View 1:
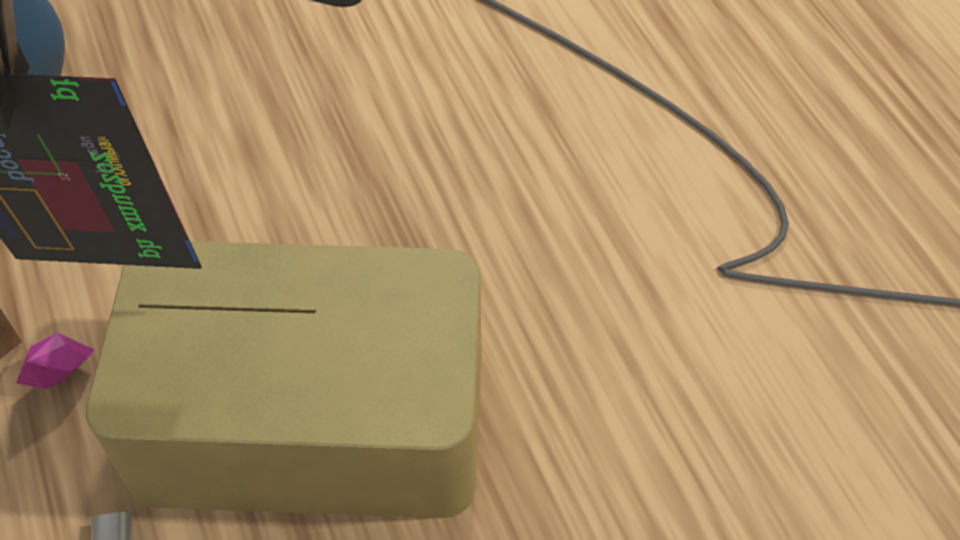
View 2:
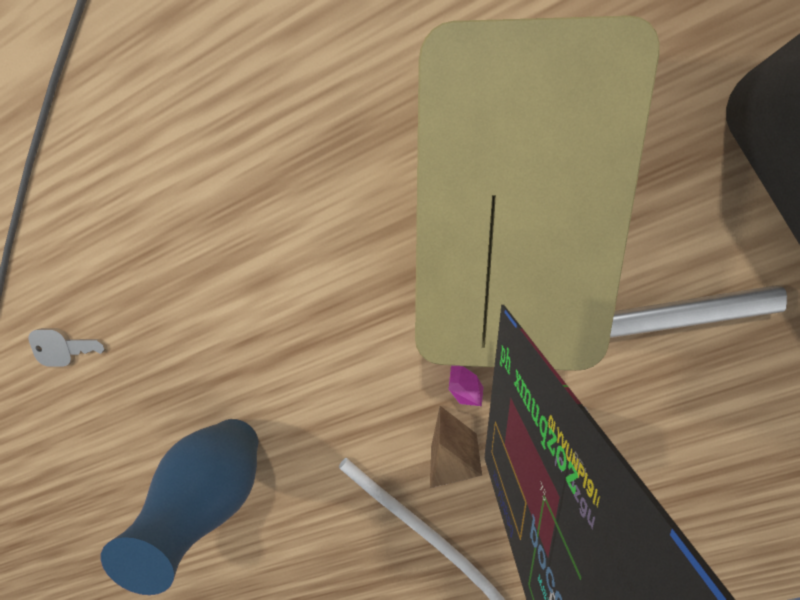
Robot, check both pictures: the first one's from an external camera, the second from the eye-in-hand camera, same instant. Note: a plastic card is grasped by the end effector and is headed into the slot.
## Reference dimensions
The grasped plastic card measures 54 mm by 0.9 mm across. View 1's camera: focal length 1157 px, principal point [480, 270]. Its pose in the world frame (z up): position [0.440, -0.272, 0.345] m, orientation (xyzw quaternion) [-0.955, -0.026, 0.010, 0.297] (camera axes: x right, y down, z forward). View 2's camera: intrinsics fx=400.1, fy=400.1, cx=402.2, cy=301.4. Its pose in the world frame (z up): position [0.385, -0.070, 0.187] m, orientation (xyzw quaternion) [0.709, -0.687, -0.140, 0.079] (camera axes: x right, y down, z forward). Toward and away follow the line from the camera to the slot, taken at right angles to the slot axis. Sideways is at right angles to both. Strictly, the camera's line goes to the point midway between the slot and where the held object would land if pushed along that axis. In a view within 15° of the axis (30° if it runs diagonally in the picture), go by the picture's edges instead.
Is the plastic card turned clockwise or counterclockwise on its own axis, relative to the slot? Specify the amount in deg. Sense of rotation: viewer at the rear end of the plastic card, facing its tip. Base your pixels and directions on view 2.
1 degree clockwise
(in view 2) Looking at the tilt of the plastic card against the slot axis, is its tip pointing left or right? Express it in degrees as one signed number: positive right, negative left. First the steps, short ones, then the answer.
Tip at [493, 386]
50 mm back along its center line: [550, 517]
If it were straight, that would be at [525, 515]
The difference has a component of 23.7 px right
At about 5.23 px/mm, that's 23.7 / 5.23 = 4.5 mm
Its rear end leans asin(4.5 / 50) = 5° that way, so its tip points left
Answer: -5
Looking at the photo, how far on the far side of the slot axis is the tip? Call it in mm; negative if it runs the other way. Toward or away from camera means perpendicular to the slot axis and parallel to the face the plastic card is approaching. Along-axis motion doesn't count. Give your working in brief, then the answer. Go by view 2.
View 2: tip at [493, 386], slot at [488, 276]
View 1: tip at [108, 263], slot at [226, 308]
Let g be the gap along the axis, d the offset away from view 2's camera, and s the offset to the right in view 2
s ≈ -9.4 mm
In view 2 it looks 32.0 mm out along the axis: 0.27 g + 0.96 d + 0.12 s = 32.0
In view 1 it looks 23.0 mm out along the axis: 0.57 g + 0.07 d - 0.82 s = 23.0
Solving: g = 23.4 mm, d = 27.9 mm
Answer: 27.9
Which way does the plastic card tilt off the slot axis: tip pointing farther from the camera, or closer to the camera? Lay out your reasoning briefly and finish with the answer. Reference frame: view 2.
Tip at [493, 386]
50 mm back along its center line: [550, 517]
If it were straight, that would be at [525, 515]
The difference has a component of 8.0 px farther from the camera
At about 4.14 px/mm, that's 8.0 / 4.14 = 1.9 mm
Its rear end leans asin(1.9 / 50) = 2° that way, so its tip points closer to the camera
Answer: closer
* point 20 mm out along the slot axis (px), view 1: [213, 271]
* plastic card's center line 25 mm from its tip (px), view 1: [81, 217]
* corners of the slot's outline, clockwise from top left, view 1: [141, 304], [312, 309], [311, 313], [141, 307]
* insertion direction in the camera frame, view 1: [0.00, 0.57, 0.82]
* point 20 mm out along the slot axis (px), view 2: [495, 292]
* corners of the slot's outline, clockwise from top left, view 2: [491, 198], [495, 199], [485, 345], [481, 345]
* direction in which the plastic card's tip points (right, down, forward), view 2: [-0.01, -0.31, 0.95]
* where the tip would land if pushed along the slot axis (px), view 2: [485, 353]
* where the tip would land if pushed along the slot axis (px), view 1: [129, 308]
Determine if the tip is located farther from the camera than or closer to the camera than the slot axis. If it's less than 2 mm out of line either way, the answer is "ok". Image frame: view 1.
farther
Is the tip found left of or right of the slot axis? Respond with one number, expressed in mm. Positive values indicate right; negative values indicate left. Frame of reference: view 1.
-26.3
